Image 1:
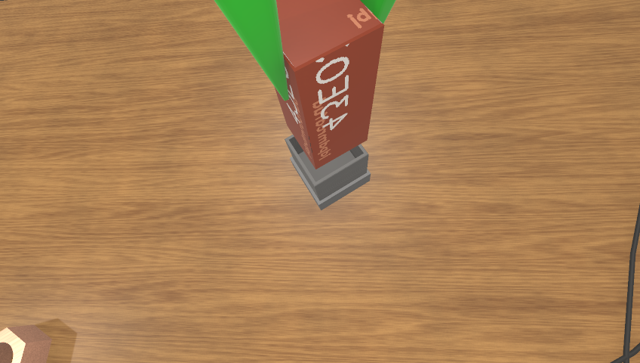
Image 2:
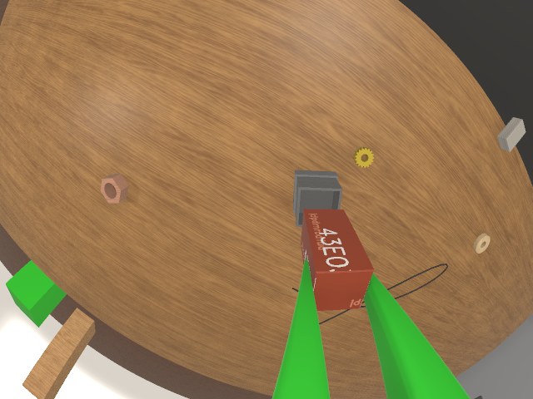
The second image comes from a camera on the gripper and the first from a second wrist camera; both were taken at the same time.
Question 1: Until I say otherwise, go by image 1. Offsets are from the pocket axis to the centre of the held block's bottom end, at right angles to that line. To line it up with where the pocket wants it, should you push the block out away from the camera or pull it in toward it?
Push out
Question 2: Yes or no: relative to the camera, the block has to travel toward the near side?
No
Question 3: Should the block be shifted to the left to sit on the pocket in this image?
Yes
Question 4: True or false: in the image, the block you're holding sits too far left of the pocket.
False
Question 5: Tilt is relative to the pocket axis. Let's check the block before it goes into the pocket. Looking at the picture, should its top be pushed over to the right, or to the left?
Left
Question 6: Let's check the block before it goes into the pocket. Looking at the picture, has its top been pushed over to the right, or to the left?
Right
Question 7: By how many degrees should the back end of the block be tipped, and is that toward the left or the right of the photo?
2°, toward the left.
